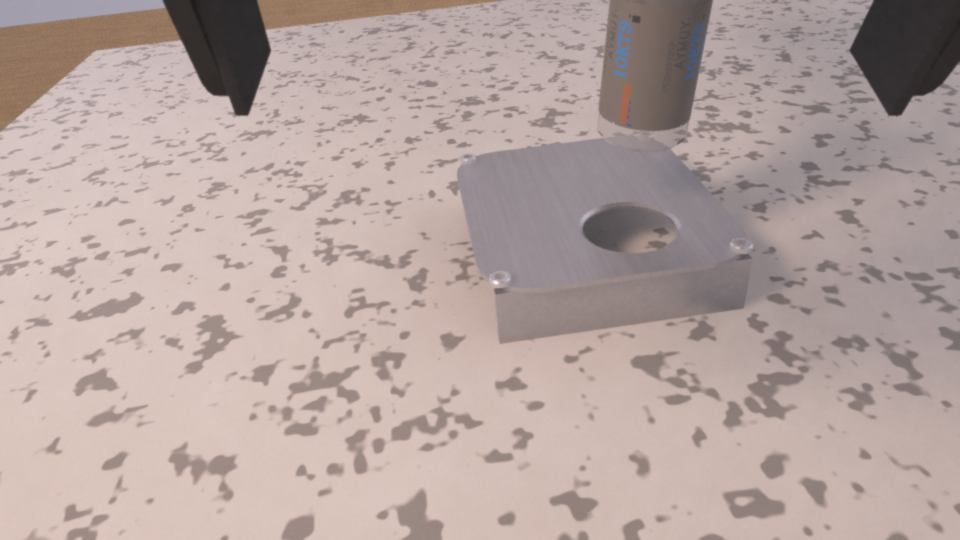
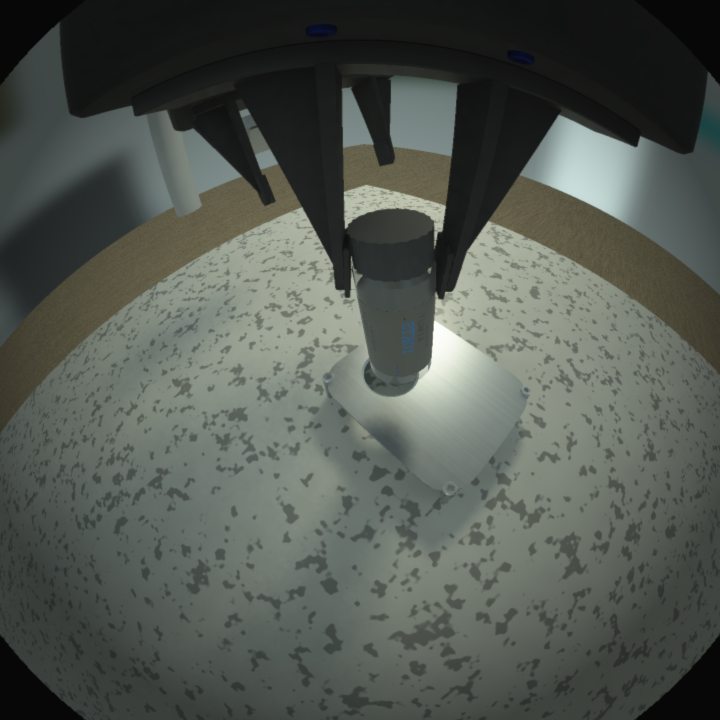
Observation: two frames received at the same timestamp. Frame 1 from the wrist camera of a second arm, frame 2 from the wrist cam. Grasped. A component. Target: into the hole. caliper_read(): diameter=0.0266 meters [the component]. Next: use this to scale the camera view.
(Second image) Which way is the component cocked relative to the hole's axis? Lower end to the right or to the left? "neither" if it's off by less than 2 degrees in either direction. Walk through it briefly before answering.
Lower end at (401, 362)
50 mm back along its center line: (393, 262)
If it were straight, that would be at (408, 262)
The difference has a component of 14.5 px to the left
At about 3.2 px/mm, that's 14.5 / 3.2 = 4.5 mm
Its tail end leans asin(4.5 / 50) = 5° that way, so its lower end points to the right
=> Right

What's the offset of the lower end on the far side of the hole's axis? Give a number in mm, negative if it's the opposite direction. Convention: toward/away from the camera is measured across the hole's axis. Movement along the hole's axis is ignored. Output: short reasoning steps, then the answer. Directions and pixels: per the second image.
The second image: lower end at (401, 362), hole at (390, 372)
The first image: lower end at (640, 135), hole at (629, 226)
Let g be the gap along the axis, d the offset away from the second image's camera, and s the offset to the right in the second image
s ≈ 4.7 mm
In the second image it looks 4.7 mm out along the axis: 0.59 g + 0.8 d - 0.02 s = 4.7
In the first image it looks 27.4 mm out along the axis: 0.86 g - 0.44 d + 0.26 s = 27.4
Solving: g = 24.3 mm, d = -11.9 mm
=> -11.9

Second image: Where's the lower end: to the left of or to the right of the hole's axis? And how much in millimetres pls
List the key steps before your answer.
Lower end at (401, 362), hole at (390, 372)
Gap along the axis ≈ 24.3 mm
Pushed straight in, it lands at (398, 391)
Its miss has a component of 9.1 px to the right
Scale that way ≈ 1.92 px/mm
Offset = 9.1 / 1.92 = 4.7 mm
=> 4.7 mm right
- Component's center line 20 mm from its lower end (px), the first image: (650, 70)
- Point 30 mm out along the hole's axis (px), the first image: (633, 134)
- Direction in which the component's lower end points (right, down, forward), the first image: [0.00, 0.80, 0.60]
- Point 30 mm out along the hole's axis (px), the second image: (392, 332)
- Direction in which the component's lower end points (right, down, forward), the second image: [0.15, 0.62, 0.77]
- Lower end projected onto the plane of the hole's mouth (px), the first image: (636, 206)

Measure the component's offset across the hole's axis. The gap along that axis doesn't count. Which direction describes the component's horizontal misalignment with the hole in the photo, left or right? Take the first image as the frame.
Right

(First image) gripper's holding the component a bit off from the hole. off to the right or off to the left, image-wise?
to the right
